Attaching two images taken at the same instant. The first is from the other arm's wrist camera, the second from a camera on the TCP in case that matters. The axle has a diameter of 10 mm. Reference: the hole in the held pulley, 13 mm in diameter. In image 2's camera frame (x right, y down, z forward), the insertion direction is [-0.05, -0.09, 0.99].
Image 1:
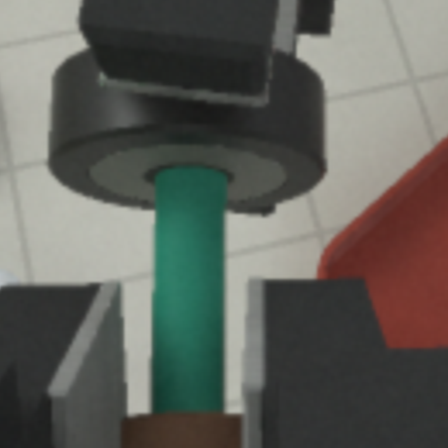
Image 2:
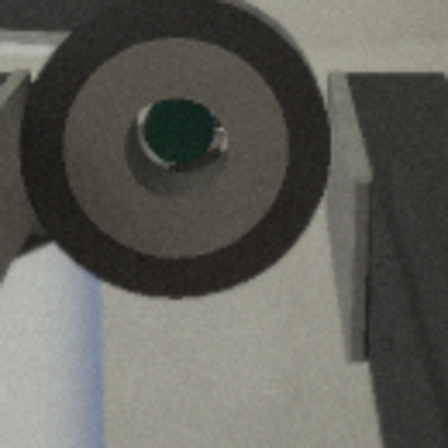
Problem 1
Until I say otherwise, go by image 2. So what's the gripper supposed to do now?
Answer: It's lined up and straight, so push it straight on.
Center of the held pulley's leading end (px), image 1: (189,177)
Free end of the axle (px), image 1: (191,177)
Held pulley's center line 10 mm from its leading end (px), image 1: (190,111)
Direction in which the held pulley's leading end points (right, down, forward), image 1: [0.02, 0.96, -0.27]
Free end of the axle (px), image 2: (178,128)
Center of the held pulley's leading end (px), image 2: (184,126)
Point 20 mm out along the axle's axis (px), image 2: (164,166)
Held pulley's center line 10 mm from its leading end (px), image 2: (178,143)
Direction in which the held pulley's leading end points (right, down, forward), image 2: [-0.05, -0.09, 0.99]
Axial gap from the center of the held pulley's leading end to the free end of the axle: 0.3 mm
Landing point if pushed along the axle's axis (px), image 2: (184,125)
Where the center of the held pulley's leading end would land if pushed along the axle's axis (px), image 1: (189,179)
